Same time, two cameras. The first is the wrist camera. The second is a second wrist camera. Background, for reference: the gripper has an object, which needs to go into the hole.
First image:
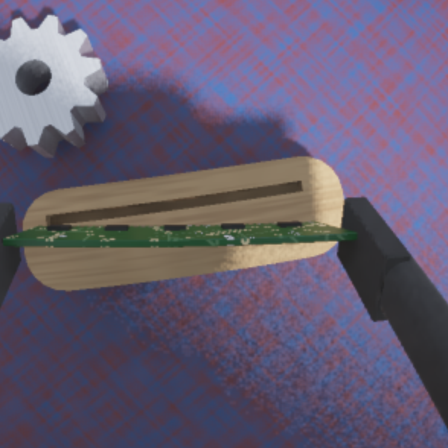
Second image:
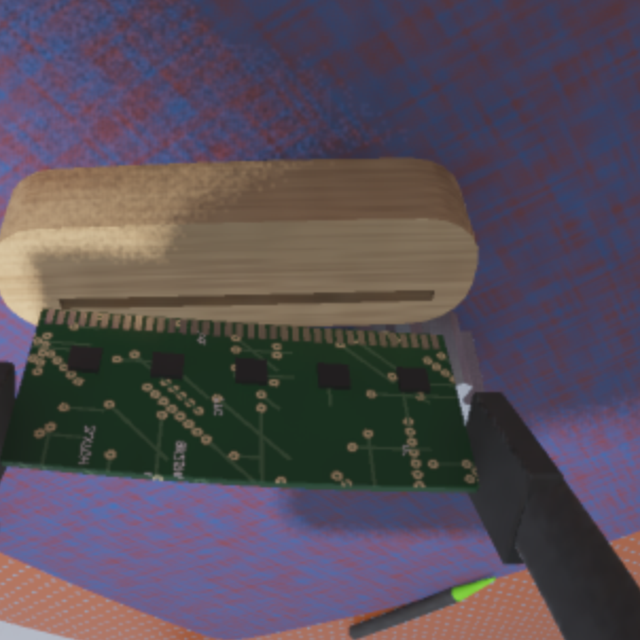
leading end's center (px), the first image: [177, 228]
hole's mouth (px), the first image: [174, 204]
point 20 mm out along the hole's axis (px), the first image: [174, 198]
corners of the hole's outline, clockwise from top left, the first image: [45, 215], [301, 180], [303, 191], [46, 226]
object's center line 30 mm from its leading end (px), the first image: [181, 240]
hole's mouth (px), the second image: [245, 300]
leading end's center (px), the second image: [245, 325]
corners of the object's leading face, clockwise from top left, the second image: [50, 308], [435, 333], [433, 339], [51, 314]
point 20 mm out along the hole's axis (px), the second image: [245, 383]
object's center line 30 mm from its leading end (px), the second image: [244, 459]
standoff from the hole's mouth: 12.4 mm
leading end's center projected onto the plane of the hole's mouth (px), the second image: [245, 274]
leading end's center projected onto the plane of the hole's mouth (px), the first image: [177, 229]
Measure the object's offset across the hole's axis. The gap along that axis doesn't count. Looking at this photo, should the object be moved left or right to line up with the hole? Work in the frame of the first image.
It should be moved left.
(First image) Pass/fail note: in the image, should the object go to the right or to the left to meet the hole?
To the left
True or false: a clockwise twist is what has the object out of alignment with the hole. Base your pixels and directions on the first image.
True
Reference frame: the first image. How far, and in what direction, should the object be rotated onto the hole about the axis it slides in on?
7 degrees counterclockwise
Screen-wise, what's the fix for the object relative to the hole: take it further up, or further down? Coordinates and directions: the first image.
Take it further up on the screen.
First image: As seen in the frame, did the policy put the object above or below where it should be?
Below
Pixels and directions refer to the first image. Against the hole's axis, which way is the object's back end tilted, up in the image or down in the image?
down
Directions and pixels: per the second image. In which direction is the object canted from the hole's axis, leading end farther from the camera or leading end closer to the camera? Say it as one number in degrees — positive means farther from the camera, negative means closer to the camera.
8
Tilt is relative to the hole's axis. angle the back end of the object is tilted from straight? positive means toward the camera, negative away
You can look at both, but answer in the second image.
+8°
